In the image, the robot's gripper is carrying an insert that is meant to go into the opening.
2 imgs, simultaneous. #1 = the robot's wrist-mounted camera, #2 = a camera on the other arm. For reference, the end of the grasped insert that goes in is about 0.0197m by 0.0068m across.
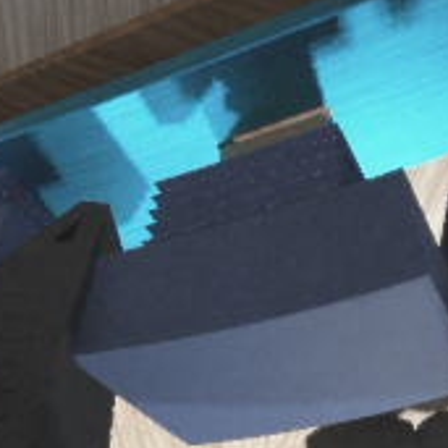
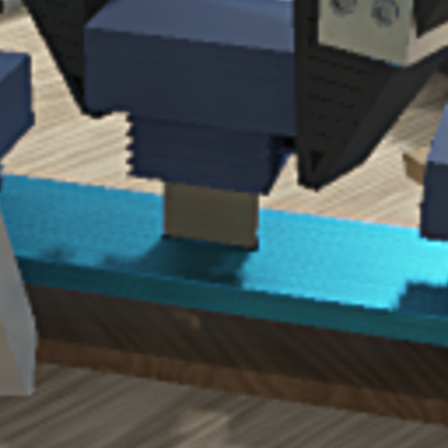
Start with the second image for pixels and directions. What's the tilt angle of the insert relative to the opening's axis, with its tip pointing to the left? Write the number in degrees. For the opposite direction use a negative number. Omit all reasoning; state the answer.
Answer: 0

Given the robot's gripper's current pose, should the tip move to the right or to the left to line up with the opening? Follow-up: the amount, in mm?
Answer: 0.0 mm

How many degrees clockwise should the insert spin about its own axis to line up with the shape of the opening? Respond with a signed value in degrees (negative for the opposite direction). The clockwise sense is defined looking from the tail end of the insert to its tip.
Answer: 0

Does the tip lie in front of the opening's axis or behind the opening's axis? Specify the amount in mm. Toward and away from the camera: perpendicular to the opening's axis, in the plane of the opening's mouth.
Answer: 0.0 mm

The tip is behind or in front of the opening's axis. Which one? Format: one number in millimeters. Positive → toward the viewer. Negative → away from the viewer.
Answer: 0.0

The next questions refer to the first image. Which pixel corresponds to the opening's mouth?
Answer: (279, 141)

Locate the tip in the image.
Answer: (279, 144)

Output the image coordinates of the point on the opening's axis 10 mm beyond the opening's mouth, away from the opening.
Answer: (280, 182)

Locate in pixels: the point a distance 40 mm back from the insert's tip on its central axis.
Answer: (284, 352)

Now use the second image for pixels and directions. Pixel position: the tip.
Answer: (213, 233)

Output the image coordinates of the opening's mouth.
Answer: (212, 236)

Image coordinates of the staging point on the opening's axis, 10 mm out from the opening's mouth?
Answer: (213, 191)

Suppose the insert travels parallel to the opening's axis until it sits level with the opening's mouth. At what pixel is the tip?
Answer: (213, 236)

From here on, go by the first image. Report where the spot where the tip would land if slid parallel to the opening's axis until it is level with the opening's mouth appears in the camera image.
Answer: (279, 141)
